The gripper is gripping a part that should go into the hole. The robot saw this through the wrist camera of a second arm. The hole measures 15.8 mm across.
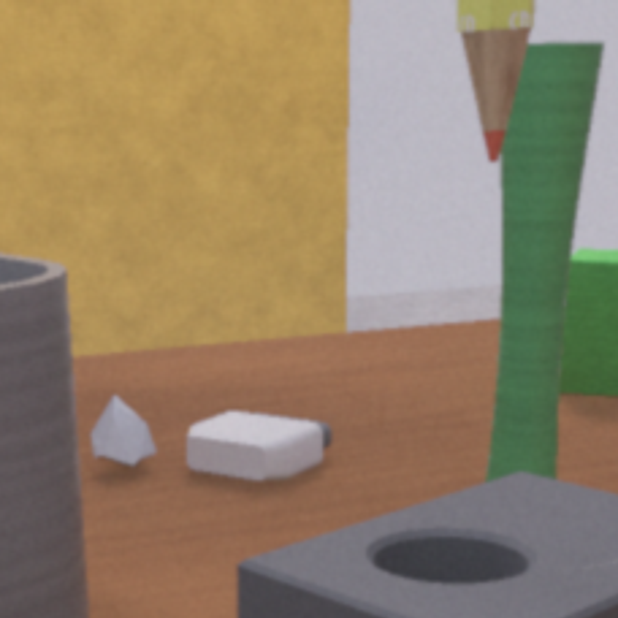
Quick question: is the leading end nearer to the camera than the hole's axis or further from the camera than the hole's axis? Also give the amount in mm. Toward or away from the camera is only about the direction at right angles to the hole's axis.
further, 11.7 mm

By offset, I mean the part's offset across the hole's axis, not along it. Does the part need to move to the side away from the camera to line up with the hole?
No

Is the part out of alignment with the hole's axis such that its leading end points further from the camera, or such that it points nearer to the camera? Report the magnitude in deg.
nearer, 1°
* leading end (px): [493, 162]
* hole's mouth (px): [450, 554]
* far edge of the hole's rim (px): [452, 530]
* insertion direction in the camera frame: [0.02, 0.92, 0.40]
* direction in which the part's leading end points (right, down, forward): [0.05, 0.93, 0.37]
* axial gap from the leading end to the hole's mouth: 37.0 mm
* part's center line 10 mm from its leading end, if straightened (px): [499, 52]
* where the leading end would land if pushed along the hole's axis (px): [474, 519]
